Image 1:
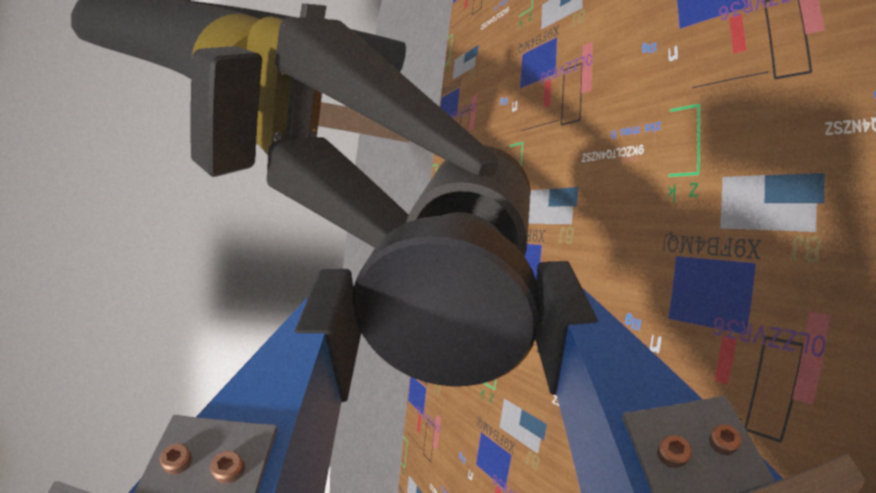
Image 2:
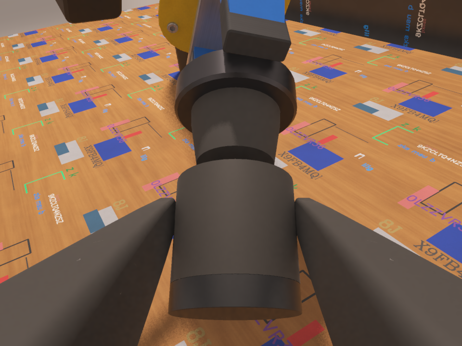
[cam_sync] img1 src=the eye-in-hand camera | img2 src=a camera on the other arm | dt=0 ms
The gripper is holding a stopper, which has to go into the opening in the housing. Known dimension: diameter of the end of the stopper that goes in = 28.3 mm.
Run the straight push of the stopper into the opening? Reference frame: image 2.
Yes. It's lined up and straight, so slide it straight in.
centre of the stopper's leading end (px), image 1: x=462, y=253
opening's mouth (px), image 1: x=465, y=240
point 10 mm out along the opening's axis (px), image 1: x=458, y=259
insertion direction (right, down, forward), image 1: [0.20, -0.47, 0.86]
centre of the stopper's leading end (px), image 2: x=235, y=165
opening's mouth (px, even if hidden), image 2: x=235, y=185
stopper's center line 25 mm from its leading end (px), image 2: x=235, y=98
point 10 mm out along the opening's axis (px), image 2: x=235, y=155
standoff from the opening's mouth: 7 mm
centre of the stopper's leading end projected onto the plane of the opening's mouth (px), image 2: x=235, y=185
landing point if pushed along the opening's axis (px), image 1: x=466, y=241
